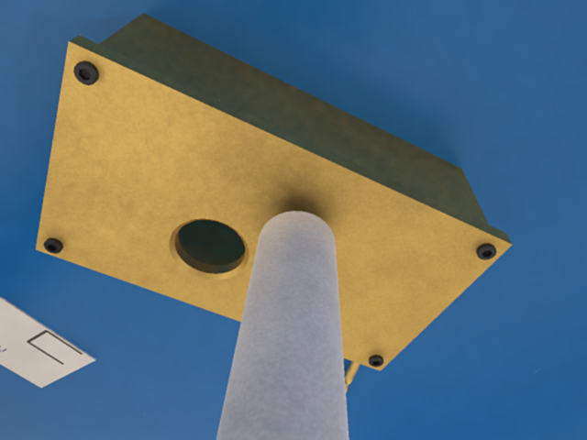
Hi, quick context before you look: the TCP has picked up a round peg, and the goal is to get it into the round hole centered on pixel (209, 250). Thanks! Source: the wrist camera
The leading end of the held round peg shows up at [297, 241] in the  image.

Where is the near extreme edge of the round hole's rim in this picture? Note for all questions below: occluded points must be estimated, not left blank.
[212, 223]
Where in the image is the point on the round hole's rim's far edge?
[205, 275]
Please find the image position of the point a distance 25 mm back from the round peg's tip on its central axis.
[293, 295]
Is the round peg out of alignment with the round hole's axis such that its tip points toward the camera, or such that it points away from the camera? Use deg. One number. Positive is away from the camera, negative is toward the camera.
7.2
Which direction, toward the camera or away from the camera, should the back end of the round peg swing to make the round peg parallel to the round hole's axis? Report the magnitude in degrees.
7.2° away
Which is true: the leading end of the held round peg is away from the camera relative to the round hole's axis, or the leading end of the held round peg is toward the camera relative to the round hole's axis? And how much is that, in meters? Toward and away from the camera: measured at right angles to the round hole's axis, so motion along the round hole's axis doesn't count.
0.016 m toward
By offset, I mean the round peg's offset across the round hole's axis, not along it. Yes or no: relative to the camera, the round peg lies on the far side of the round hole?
No
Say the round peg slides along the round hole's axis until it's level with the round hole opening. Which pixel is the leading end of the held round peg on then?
[297, 229]
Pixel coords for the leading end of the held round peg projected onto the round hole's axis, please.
[205, 263]
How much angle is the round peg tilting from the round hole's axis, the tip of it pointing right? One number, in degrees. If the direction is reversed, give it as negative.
0.8
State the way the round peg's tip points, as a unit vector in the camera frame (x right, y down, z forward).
[0.04, -0.49, 0.87]
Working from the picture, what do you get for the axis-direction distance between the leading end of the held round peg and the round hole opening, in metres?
0.006
